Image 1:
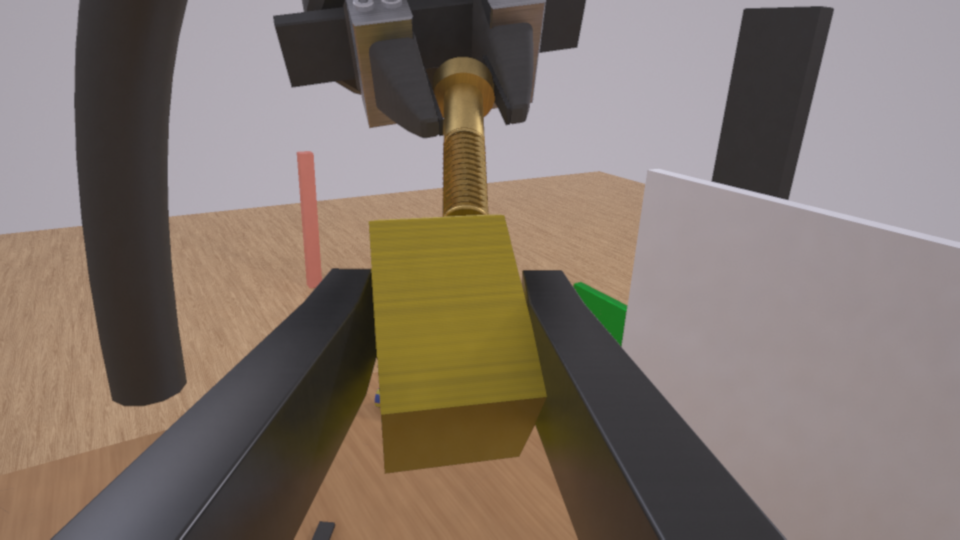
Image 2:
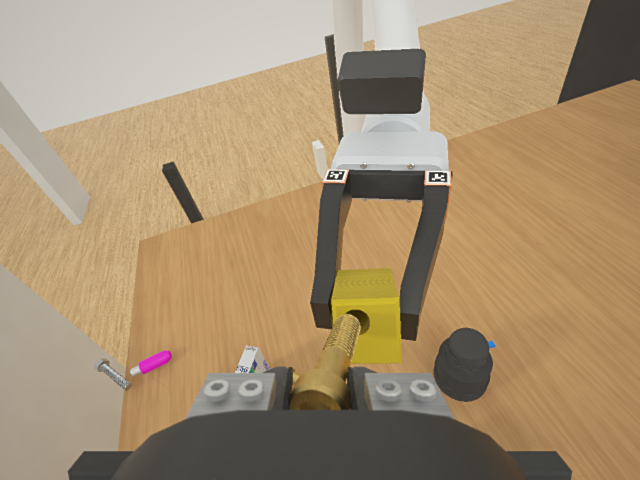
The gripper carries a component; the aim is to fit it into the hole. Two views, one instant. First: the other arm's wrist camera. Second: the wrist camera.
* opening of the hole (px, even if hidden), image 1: [454, 239]
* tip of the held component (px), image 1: [465, 223]
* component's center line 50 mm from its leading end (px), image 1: [463, 96]
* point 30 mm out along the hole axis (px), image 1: [439, 155]
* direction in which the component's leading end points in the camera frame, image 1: [0.03, 0.81, -0.59]
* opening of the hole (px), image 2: [355, 322]
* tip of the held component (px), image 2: [347, 325]
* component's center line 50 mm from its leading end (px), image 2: [321, 398]
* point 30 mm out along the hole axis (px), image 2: [354, 358]
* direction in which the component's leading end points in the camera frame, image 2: [0.24, -0.22, 0.95]
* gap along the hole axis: 4.5 mm
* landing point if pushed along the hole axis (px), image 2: [348, 321]
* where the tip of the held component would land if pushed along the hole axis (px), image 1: [468, 236]
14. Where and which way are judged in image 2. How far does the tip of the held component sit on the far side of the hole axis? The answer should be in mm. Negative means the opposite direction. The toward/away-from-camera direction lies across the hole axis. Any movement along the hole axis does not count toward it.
-0.3
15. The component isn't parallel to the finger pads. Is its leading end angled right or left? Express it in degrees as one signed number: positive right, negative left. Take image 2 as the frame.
13.9
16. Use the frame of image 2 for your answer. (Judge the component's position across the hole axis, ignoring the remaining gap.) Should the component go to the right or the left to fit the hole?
It should go to the right.
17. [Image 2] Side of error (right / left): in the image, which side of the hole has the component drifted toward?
Left
